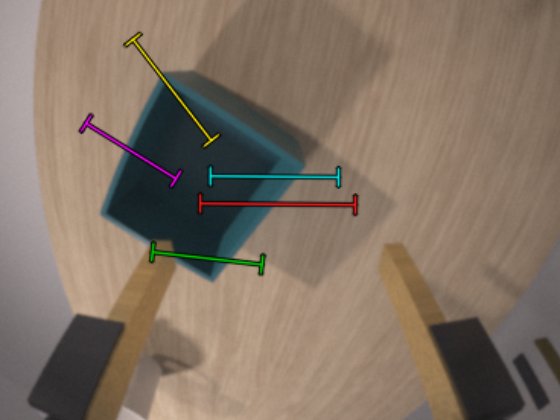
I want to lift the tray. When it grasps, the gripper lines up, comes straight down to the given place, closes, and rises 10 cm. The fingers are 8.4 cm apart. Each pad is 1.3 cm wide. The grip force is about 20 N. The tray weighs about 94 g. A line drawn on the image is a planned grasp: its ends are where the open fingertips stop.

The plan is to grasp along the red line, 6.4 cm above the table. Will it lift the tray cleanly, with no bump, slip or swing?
No.
